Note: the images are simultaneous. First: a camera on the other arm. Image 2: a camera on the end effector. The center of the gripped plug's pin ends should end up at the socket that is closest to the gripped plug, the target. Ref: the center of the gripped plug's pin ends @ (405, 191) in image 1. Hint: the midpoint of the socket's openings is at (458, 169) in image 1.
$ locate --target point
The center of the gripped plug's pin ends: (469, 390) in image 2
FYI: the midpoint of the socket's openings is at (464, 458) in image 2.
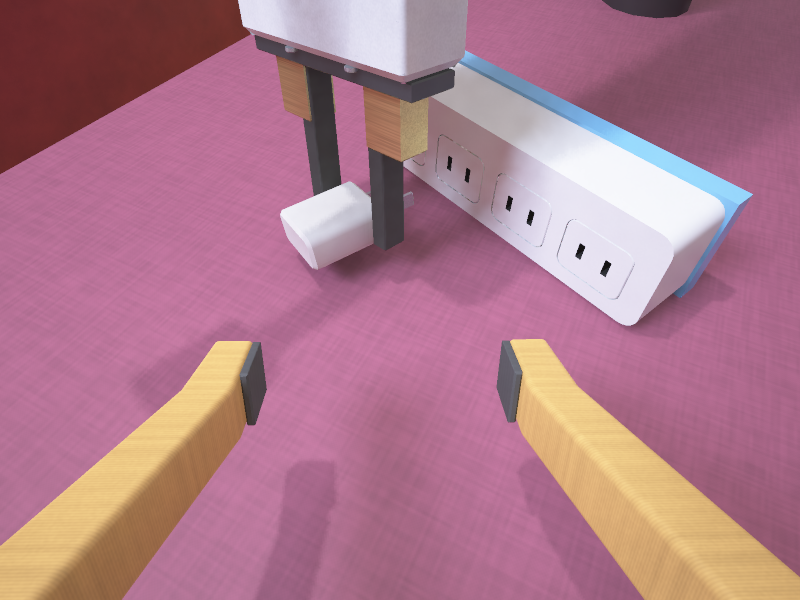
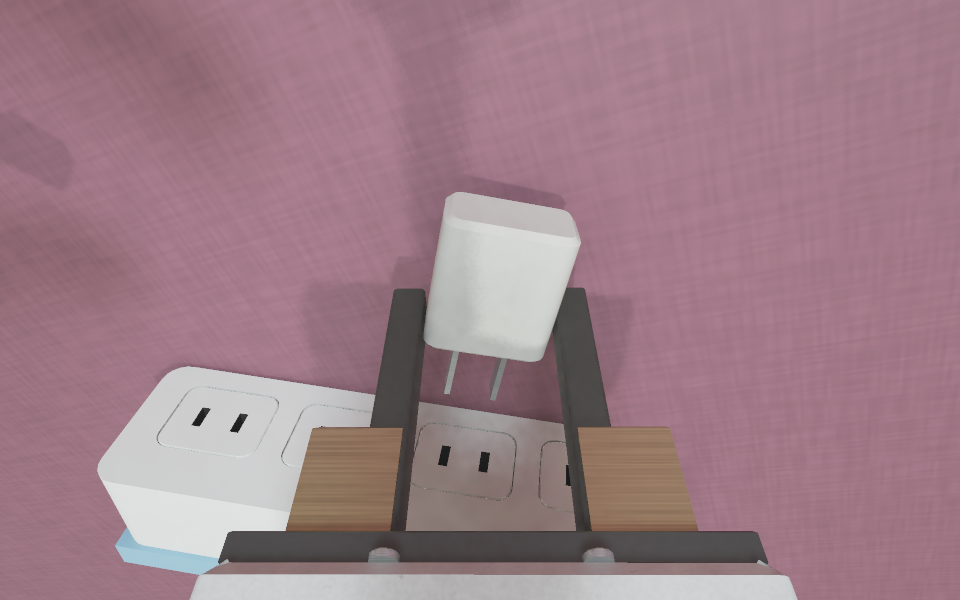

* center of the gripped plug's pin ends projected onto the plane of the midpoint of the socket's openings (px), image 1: (459, 166)
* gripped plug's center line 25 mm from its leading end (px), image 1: (357, 213)
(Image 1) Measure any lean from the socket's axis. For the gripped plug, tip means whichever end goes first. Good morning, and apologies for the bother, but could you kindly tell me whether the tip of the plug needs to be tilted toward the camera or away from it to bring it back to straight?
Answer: Away
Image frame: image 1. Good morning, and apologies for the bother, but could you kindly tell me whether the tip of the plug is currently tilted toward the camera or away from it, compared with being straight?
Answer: Toward
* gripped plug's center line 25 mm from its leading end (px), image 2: (487, 319)
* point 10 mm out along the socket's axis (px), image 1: (443, 176)
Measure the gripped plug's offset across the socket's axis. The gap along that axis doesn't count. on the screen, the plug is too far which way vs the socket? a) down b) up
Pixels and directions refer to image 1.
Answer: b
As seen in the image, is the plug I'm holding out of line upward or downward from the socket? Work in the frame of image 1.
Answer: upward
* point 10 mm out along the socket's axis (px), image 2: (466, 438)
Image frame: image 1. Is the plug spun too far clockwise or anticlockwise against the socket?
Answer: anticlockwise
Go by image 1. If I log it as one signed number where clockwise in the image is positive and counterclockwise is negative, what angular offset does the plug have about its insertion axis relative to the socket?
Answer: -7°
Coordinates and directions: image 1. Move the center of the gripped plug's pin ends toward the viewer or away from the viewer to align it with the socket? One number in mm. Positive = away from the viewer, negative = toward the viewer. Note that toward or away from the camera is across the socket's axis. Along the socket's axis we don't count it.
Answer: 1.5
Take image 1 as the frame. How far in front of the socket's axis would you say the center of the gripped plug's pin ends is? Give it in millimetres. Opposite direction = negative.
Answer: 1.5
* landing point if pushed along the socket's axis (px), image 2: (462, 463)
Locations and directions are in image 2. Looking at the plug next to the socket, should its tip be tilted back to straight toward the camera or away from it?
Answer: Its tip should be tilted back away from the camera.
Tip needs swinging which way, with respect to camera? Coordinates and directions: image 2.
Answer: Away from the camera.
